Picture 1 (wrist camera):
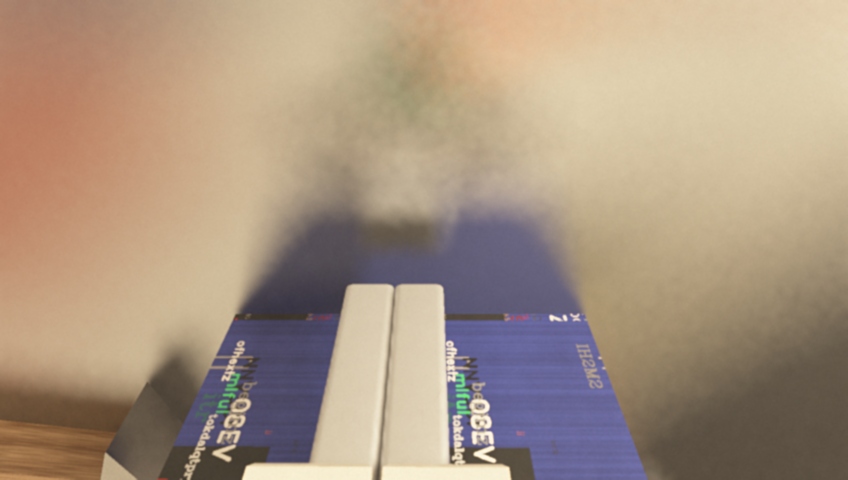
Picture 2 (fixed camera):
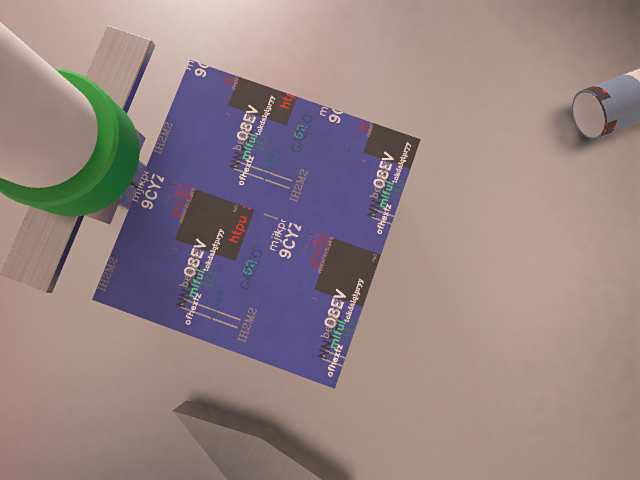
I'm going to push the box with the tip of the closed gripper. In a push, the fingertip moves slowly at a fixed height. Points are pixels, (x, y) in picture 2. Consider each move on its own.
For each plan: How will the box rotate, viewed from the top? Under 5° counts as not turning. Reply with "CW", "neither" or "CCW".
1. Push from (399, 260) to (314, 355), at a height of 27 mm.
CW
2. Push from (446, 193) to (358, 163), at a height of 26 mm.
CCW
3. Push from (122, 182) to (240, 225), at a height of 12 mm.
neither
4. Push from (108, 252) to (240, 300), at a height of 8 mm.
CCW
